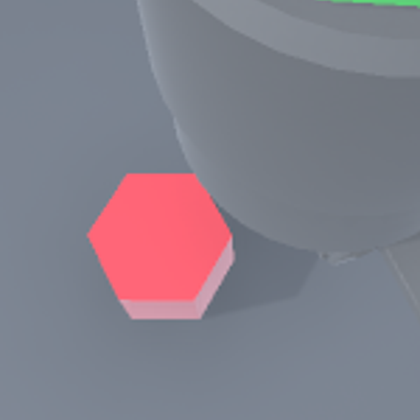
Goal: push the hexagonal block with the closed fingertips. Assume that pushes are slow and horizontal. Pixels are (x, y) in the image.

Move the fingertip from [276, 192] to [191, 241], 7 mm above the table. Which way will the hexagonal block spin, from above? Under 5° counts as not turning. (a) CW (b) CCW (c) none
c
